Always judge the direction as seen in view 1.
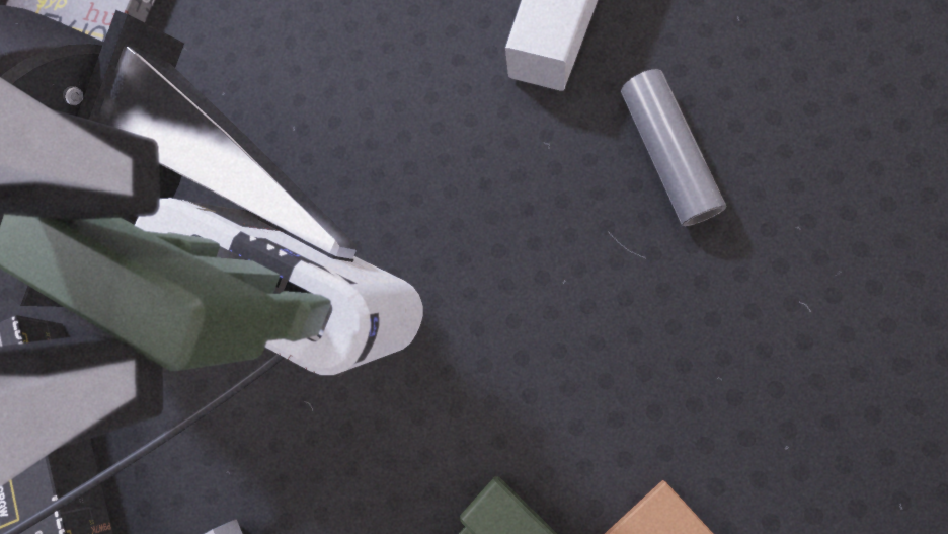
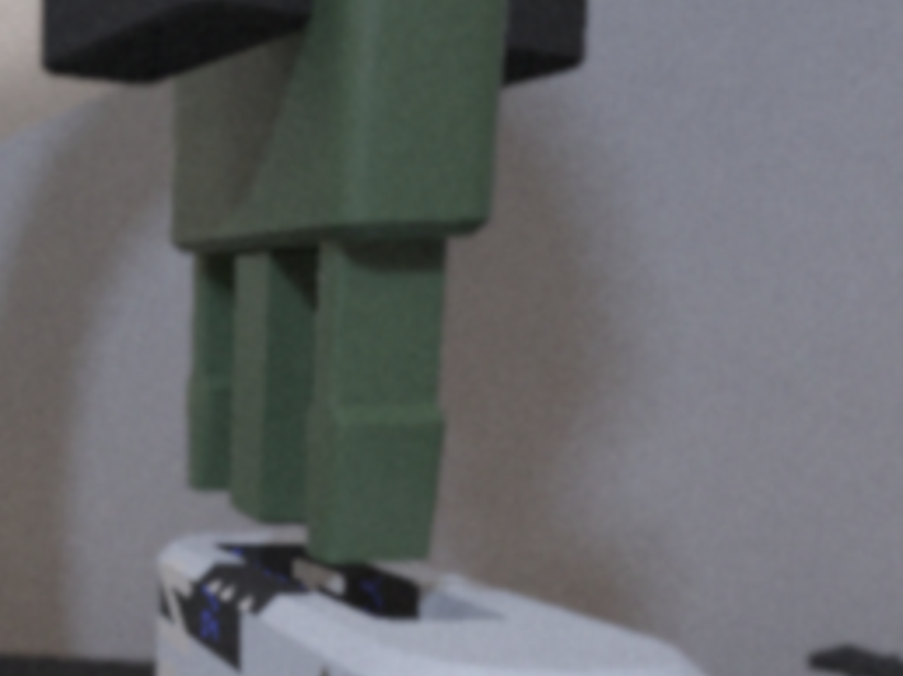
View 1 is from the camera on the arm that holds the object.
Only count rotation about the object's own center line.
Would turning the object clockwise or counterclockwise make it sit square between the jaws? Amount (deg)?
24° counterclockwise
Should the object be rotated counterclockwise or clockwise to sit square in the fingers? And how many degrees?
24° counterclockwise
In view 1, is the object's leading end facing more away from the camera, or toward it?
Away
